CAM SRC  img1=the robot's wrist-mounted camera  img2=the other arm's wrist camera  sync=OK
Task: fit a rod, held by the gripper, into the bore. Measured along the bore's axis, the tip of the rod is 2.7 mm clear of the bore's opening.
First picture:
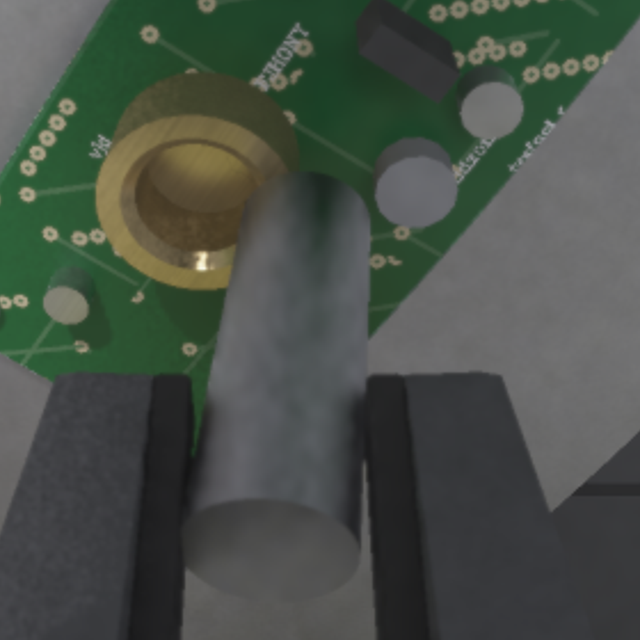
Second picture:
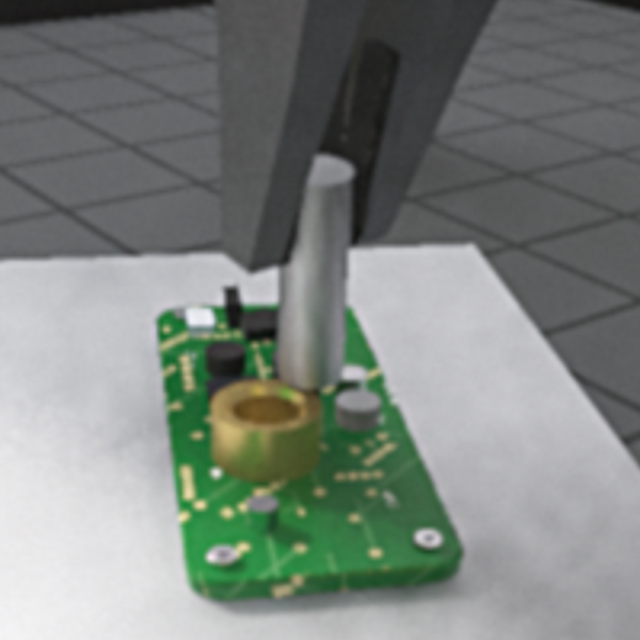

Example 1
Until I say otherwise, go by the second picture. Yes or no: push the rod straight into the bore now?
No. Swing the rod's rear end 5 deg away from the viewer, pivoting on its leading end. Shift the rod 7.1 mm to the left and 6.5 mm toward the viewer. Then guide it straight in.
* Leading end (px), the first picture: x=305, y=224
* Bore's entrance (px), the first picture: x=195, y=206
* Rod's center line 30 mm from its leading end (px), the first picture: x=274, y=499
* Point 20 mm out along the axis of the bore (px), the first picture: x=167, y=346
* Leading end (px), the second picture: x=310, y=371
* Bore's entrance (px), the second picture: x=266, y=404
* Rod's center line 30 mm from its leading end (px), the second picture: x=315, y=198
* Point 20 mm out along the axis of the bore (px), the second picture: x=265, y=287
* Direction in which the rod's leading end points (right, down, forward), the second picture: [-0.05, 0.76, 0.65]
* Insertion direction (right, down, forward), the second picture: [-0.03, 0.82, 0.57]
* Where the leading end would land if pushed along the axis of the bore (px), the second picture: x=309, y=386
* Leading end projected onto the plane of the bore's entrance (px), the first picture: x=306, y=208
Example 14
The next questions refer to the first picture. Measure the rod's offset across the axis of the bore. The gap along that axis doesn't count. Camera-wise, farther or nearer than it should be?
Nearer
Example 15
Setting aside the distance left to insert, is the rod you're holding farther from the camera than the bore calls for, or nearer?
Nearer
